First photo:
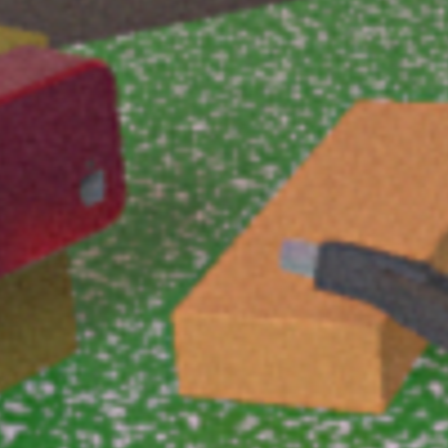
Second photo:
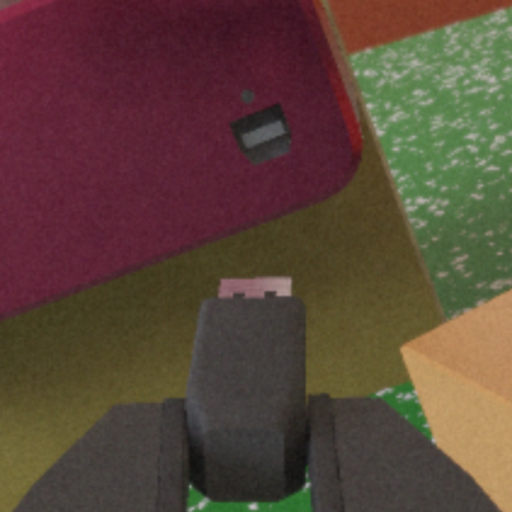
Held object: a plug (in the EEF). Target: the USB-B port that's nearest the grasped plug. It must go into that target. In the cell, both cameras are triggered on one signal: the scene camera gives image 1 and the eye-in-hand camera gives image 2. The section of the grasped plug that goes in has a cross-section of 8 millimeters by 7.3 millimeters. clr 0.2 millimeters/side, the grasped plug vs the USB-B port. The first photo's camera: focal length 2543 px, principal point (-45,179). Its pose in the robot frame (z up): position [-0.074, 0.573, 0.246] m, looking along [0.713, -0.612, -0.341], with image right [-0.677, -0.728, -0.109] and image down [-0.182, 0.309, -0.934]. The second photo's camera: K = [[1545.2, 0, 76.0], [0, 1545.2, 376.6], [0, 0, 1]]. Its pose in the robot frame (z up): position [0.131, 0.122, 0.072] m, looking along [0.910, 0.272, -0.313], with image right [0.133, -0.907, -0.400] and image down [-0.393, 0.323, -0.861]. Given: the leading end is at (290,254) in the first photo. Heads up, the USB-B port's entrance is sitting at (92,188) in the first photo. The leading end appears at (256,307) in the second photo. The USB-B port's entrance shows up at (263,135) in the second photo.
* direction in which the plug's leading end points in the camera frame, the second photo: [0.13, -0.39, 0.91]
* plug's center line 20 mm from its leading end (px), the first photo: (356,271)
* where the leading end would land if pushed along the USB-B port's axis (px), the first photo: (92,202)
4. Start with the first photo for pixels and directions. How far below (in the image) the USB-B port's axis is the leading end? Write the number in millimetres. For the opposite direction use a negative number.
+3.5
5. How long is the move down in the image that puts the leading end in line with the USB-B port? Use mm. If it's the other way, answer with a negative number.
-3.5
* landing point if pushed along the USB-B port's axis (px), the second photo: (267,158)
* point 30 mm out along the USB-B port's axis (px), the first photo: (179,210)
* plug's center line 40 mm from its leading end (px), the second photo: (245,457)
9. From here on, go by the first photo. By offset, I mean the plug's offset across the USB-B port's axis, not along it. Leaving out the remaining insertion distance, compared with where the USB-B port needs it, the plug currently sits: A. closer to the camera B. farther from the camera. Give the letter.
B
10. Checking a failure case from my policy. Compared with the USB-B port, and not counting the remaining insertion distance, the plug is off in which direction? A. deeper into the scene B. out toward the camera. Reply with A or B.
A
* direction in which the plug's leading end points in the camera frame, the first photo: [-0.68, -0.18, 0.71]
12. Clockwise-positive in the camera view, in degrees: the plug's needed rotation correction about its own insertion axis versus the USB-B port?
-20°
